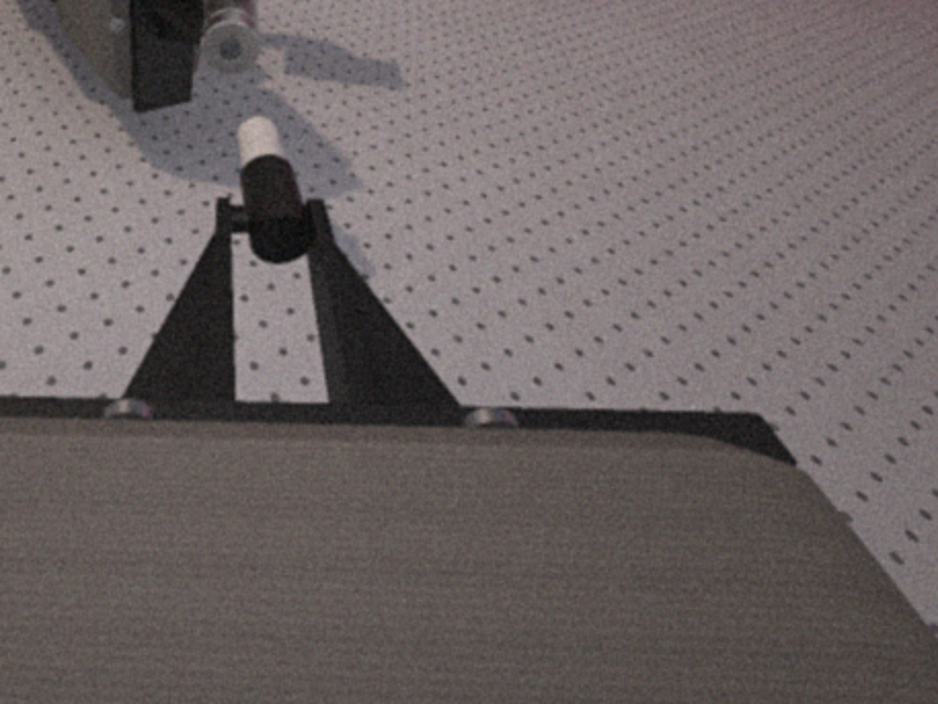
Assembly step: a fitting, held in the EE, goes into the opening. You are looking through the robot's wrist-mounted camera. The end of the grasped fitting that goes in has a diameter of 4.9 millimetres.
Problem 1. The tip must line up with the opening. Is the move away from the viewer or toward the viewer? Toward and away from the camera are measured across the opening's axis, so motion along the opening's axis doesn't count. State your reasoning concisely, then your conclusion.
Tip at [254, 122], opening at [230, 49]
Gap along the axis ≈ 12.8 mm
Pushed straight in, it lands at [252, 91]
Its miss has a component of 43.2 px away from the viewer
Scale that way ≈ 3.95 px/mm
Offset = 43.2 / 3.95 = 10.9 mm
=> toward
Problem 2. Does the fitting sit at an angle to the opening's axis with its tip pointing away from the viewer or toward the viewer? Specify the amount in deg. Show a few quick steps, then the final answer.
If it were straight, the fitting would be seen about 33° from end-on
It's seen about 31° from end-on
Its rear end leans 33 - 31 = 2° toward the viewer, so its tip points away from the viewer
=> away, 2 deg
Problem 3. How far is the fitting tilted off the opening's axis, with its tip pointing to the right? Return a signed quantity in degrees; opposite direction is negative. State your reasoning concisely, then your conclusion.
Tip at [254, 122]
30 mm back along its center line: [274, 210]
If it were straight, that would be at [260, 217]
The difference has a component of 13.8 px to the right
At about 5.89 px/mm, that's 13.8 / 5.89 = 2.3 mm
Its rear end leans asin(2.3 / 30) = 4° that way, so its tip points to the left
=> -4
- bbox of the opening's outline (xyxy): [218, 38, 242, 60]
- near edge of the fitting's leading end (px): [254, 112]
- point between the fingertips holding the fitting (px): [267, 208]
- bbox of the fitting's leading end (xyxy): [243, 112, 266, 132]
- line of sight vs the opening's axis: 26 deg
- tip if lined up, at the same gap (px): [230, 77]
